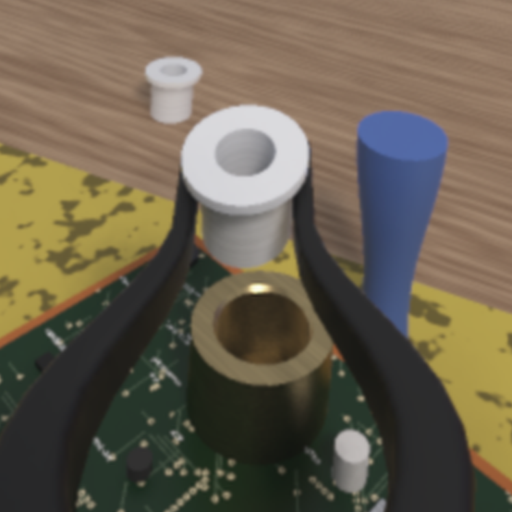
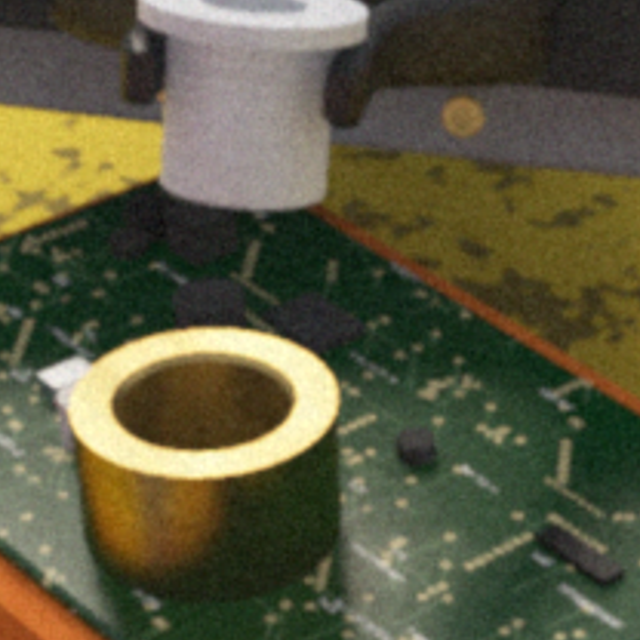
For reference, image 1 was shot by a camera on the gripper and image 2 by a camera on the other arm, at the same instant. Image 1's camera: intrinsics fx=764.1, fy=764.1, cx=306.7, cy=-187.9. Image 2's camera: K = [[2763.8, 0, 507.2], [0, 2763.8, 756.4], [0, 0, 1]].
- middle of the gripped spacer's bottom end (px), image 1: (246, 226)
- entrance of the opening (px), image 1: (263, 322)
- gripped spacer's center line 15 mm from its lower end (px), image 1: (245, 161)
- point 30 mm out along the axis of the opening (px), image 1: (275, 170)
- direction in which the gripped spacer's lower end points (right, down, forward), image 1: [-0.02, 0.93, 0.37]
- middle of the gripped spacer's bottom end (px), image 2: (242, 186)
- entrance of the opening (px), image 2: (203, 400)
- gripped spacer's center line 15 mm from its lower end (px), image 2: (252, 26)
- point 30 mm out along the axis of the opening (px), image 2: (183, 124)
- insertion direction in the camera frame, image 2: [-0.01, 0.76, 0.65]
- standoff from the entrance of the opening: 2.17 cm
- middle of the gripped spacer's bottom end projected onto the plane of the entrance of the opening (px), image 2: (254, 381)
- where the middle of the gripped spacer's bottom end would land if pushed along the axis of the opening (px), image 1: (238, 339)
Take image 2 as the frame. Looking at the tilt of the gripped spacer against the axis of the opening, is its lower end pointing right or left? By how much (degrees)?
left, 6.8°
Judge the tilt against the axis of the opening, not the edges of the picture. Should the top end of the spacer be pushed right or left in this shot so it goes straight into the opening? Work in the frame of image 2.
Left.
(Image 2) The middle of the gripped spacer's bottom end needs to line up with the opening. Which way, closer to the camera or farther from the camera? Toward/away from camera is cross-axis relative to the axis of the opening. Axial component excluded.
closer
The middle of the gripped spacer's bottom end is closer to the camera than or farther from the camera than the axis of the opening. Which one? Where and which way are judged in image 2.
farther
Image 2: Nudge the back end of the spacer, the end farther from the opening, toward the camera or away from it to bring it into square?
Toward the camera
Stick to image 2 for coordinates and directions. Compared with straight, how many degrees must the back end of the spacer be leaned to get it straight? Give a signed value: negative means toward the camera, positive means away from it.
-13.6°
